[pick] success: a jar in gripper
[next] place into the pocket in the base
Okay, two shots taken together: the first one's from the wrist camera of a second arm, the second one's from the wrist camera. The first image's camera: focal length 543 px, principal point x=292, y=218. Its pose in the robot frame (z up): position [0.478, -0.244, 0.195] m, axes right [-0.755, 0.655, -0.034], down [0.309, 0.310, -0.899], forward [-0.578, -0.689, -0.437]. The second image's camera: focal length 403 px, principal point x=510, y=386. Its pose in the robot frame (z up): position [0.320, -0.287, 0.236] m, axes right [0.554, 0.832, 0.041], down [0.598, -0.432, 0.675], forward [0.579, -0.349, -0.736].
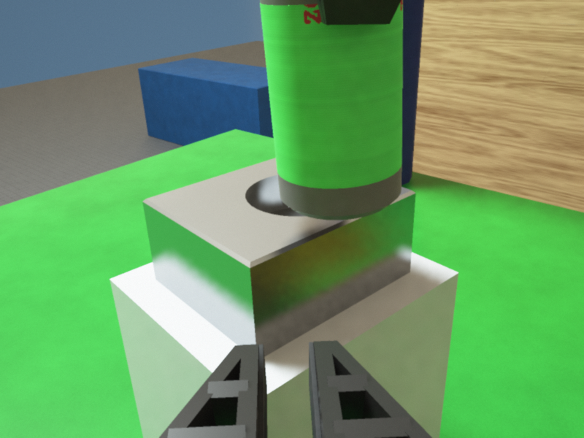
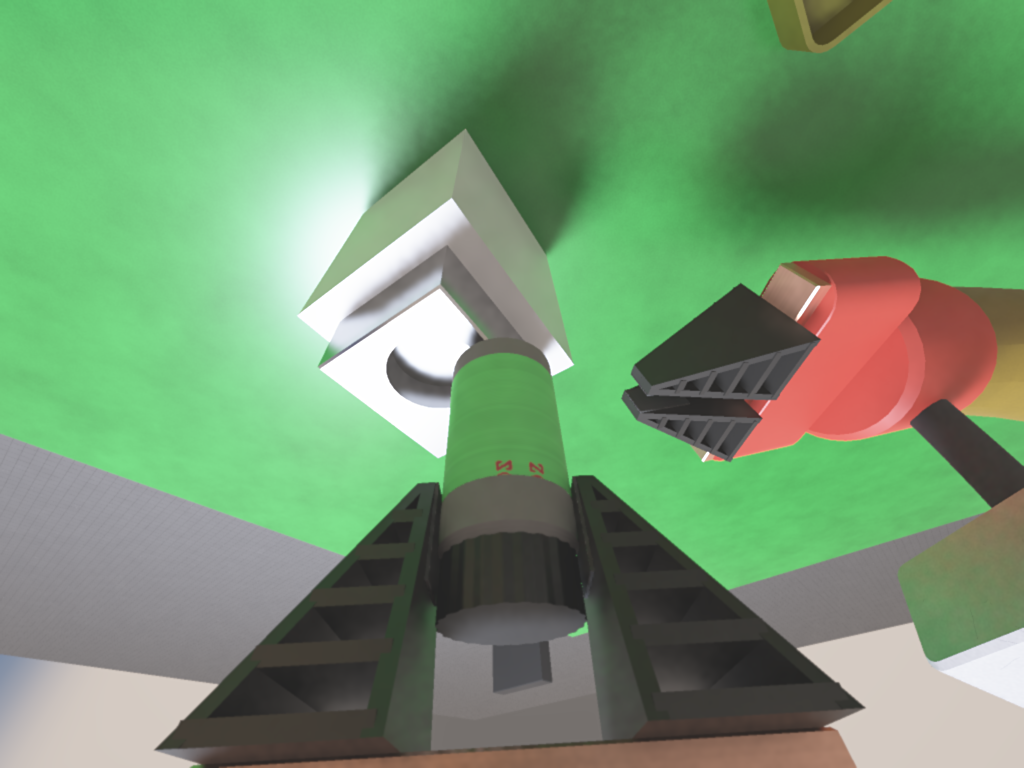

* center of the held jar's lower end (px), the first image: x=340, y=196
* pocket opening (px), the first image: x=301, y=192
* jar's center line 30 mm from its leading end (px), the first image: x=334, y=75
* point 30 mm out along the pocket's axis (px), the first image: x=298, y=89
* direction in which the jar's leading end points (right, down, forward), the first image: [0.08, 0.89, 0.44]
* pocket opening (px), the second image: x=435, y=374
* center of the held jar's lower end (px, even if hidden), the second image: x=502, y=371
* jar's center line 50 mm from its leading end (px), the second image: x=507, y=524
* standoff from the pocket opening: 7.5 mm
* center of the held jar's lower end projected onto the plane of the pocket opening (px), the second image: x=501, y=356
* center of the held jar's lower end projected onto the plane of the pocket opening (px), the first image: x=340, y=223

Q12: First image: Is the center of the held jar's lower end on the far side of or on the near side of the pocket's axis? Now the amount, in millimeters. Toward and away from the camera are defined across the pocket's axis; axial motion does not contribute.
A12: near side, 20.7 mm

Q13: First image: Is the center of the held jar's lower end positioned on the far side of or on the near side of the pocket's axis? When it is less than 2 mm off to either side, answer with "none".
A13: near side

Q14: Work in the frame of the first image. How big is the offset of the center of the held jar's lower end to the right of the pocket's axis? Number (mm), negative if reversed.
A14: +10.5

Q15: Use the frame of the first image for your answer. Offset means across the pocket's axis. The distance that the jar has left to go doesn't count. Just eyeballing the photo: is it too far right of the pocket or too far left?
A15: It's too far right.

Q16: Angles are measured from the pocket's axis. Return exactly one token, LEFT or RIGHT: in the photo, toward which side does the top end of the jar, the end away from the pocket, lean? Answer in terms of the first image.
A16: LEFT

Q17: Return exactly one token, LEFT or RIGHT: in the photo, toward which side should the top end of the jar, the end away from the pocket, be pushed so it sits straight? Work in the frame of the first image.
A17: RIGHT

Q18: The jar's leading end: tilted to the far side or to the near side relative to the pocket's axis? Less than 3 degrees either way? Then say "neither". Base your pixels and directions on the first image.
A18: neither
